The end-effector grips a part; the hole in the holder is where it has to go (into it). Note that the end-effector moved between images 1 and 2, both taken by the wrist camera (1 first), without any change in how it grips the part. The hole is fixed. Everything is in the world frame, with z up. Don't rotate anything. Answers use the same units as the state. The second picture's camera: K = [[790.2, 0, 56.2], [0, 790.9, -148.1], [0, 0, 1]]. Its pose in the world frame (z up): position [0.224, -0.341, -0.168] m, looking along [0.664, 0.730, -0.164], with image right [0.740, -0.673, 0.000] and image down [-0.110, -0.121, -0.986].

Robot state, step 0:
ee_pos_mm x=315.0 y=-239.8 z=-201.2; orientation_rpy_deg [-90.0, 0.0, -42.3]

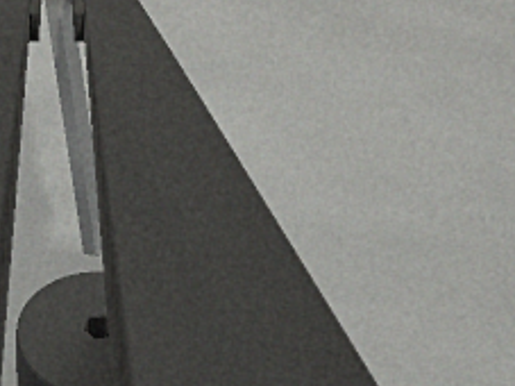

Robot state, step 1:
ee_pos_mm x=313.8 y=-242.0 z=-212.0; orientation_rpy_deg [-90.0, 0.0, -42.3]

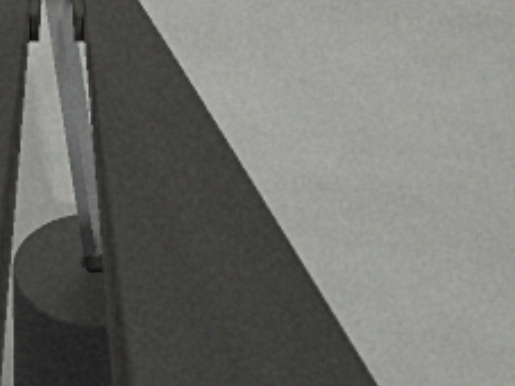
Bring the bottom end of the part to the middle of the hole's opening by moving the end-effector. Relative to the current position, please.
x=0.0 y=0.0 z=-2.6
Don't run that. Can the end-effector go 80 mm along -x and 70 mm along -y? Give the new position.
x=233.8 y=-312.0 z=-212.0
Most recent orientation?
[-90.0, 0.0, -42.3]
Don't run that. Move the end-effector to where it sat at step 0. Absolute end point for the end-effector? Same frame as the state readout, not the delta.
x=315.0 y=-239.8 z=-201.2
